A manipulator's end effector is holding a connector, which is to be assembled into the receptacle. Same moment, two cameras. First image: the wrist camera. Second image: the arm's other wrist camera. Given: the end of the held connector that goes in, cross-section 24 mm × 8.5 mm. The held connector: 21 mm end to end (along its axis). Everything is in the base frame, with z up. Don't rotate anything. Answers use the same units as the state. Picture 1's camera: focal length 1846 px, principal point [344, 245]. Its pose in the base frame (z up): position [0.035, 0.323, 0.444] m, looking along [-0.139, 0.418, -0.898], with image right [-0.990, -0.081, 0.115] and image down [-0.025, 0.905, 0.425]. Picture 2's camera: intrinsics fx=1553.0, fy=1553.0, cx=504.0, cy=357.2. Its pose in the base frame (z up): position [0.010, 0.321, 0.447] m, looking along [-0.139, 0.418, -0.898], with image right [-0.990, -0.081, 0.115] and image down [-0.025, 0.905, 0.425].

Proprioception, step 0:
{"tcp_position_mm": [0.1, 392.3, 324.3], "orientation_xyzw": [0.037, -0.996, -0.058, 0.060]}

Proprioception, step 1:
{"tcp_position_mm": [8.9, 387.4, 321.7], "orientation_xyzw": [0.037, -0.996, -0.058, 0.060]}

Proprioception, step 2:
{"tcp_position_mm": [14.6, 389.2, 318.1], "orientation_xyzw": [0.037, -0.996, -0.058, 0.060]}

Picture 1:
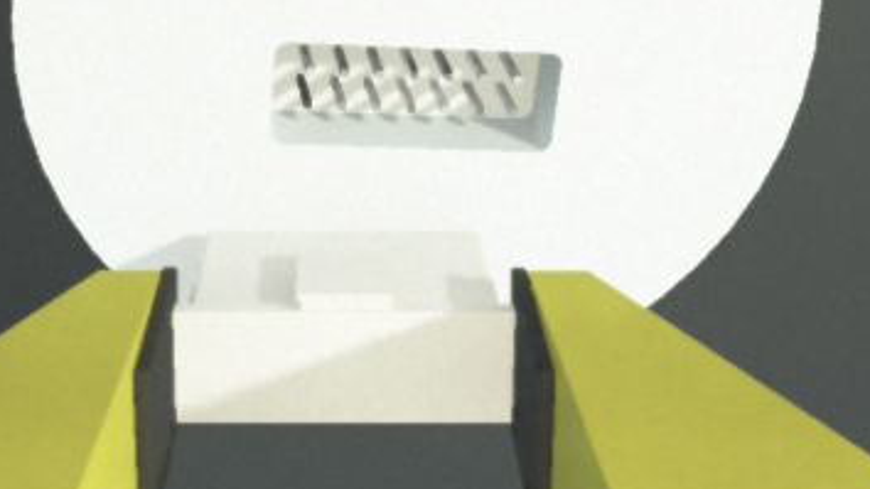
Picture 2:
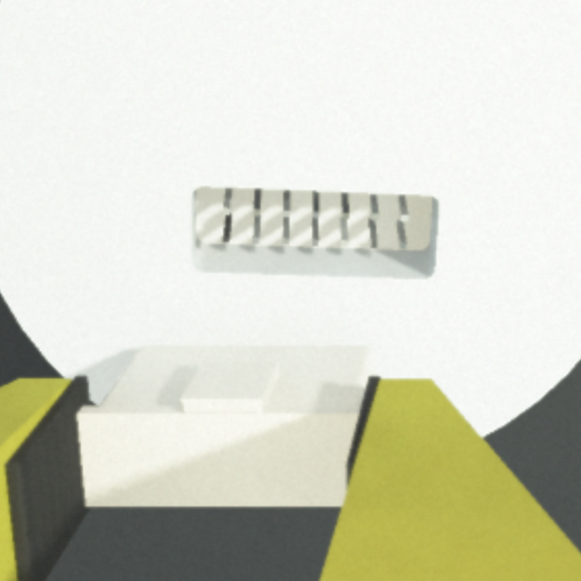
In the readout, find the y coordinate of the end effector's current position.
389.2
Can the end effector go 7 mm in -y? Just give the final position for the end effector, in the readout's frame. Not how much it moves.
[14.6, 382.2, 318.1]
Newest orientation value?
[0.037, -0.996, -0.058, 0.060]
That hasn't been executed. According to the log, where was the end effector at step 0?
[0.1, 392.3, 324.3]
